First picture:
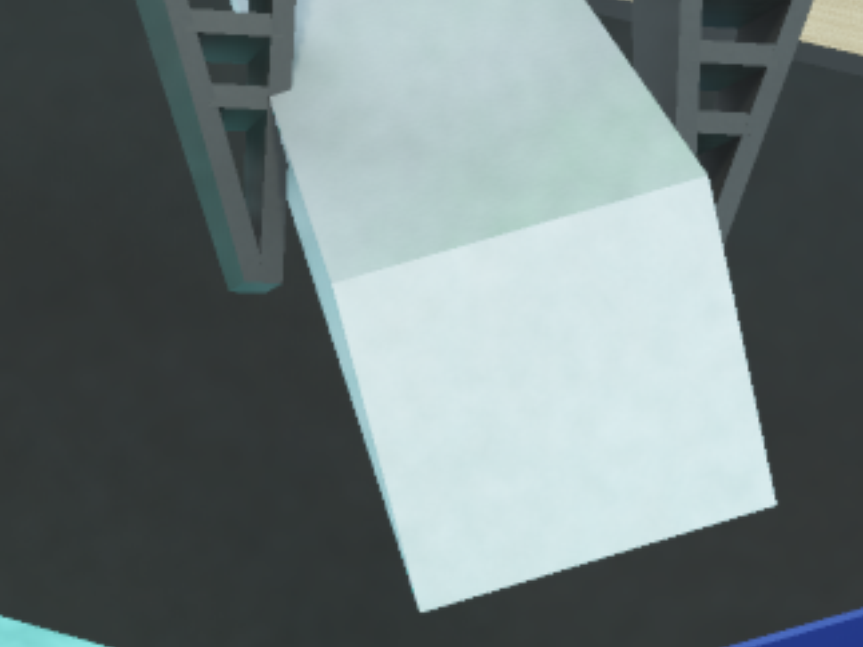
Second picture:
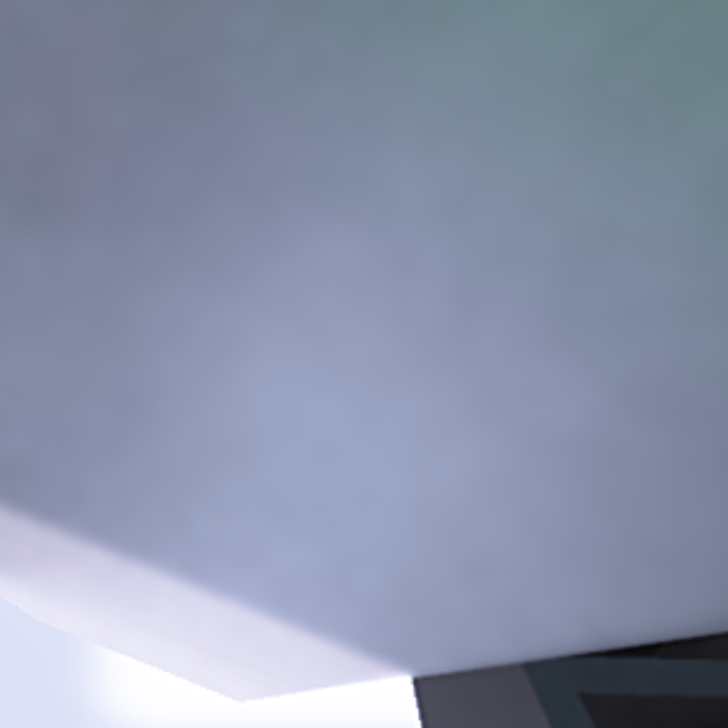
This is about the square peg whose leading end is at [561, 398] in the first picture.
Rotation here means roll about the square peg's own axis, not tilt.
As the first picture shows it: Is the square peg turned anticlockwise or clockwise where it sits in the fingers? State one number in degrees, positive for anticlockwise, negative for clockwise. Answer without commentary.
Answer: 20
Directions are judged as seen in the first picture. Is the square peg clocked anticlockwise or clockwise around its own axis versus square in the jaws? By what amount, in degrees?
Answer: Anticlockwise, 20°
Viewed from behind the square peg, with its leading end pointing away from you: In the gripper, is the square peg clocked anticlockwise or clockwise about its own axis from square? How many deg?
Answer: Clockwise, 20°
